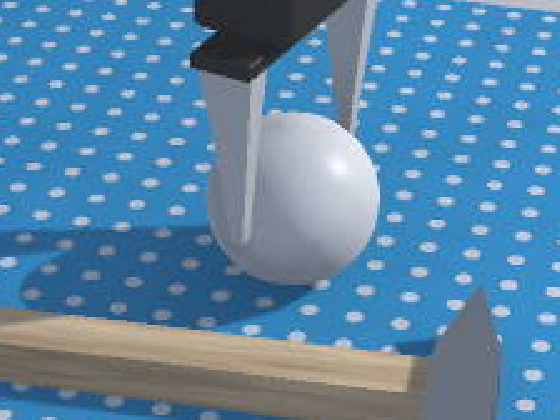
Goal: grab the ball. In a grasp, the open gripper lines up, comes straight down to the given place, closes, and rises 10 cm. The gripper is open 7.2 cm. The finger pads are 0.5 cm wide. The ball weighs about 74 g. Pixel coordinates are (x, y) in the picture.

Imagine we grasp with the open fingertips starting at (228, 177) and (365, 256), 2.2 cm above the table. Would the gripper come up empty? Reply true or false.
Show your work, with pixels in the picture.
Way in: clear.
The fingers overlap it by 4.0 cm from their tips.
Width at the pads: 6.1 cm
Once gripped, the pads press on it head-on.
Weight: about 74 g
Center of mass: (293, 198), 0.2 cm horizontally from the middle of where it's gripped
The pads can hold that.
Answer: false
